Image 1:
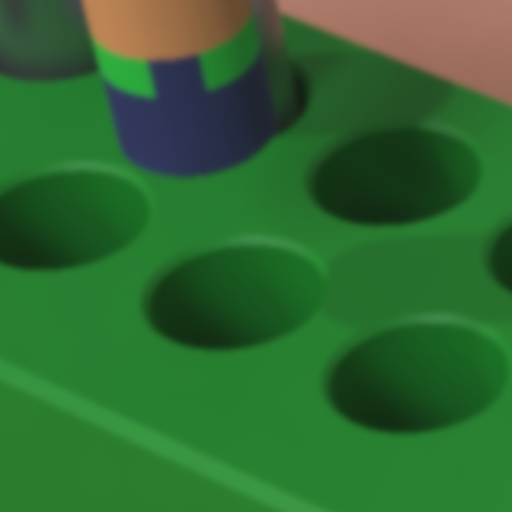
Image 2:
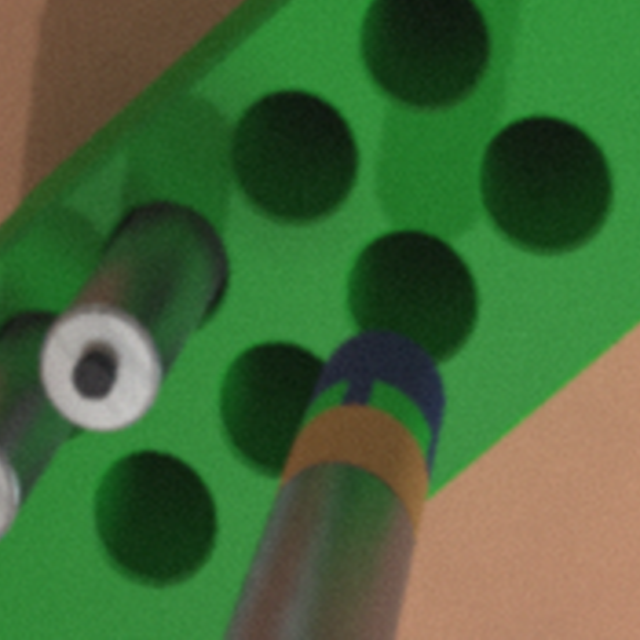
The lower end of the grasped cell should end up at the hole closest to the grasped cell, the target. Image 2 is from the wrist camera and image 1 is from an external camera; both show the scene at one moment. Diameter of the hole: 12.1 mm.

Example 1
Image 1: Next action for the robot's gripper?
It's lined up and straight, so push it straight in.
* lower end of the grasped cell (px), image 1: (199, 135)
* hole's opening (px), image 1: (235, 291)
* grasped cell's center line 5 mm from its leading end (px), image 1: (184, 72)
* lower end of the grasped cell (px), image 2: (383, 391)
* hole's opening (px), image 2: (410, 298)
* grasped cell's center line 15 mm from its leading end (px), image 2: (341, 532)
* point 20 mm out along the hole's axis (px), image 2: (365, 451)
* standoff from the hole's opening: 0.0131 m
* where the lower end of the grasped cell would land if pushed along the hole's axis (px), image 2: (410, 298)
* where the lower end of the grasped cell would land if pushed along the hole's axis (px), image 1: (236, 292)
